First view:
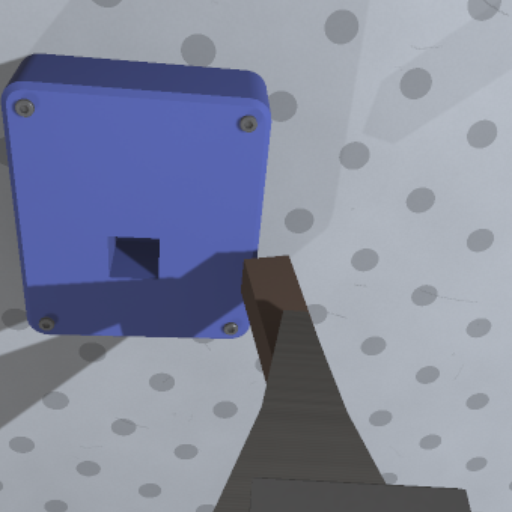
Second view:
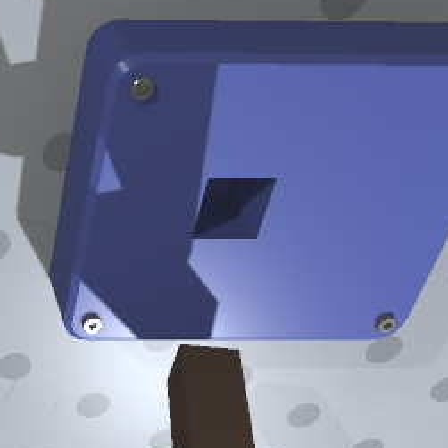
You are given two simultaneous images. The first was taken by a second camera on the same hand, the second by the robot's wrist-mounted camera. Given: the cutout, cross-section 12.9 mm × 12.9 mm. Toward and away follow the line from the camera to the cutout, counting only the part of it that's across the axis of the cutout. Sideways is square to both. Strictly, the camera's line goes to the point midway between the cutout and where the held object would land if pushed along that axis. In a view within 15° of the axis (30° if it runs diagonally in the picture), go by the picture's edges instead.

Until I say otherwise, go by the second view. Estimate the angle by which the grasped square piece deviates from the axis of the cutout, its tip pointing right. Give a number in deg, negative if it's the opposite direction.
14

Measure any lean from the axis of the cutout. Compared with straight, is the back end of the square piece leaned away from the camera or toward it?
Away from the camera

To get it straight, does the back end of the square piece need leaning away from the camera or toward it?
Toward the camera

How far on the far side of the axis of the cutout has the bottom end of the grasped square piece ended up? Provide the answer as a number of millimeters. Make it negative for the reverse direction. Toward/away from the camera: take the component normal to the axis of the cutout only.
27.2

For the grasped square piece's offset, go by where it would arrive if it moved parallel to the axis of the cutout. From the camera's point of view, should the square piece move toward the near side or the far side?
Toward the near side.

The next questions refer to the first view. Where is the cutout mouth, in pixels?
(133, 258)

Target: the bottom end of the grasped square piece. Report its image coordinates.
(264, 273)

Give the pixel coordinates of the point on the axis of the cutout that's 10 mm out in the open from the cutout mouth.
(130, 281)

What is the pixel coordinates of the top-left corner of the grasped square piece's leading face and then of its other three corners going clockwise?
(243, 259), (288, 255), (283, 286), (240, 291)

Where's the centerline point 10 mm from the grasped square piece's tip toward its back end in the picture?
(273, 301)

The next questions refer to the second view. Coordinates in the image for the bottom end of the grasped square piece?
(201, 365)

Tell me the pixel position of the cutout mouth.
(233, 209)

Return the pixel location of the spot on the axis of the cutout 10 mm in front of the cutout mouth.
(251, 236)

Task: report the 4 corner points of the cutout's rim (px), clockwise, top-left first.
(208, 178), (276, 178), (256, 239), (191, 238)

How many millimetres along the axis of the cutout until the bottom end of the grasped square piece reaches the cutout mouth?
5.6 mm

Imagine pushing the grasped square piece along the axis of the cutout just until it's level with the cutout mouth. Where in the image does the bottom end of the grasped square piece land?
(193, 349)

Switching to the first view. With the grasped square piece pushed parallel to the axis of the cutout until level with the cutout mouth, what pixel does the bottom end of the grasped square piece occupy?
(263, 260)
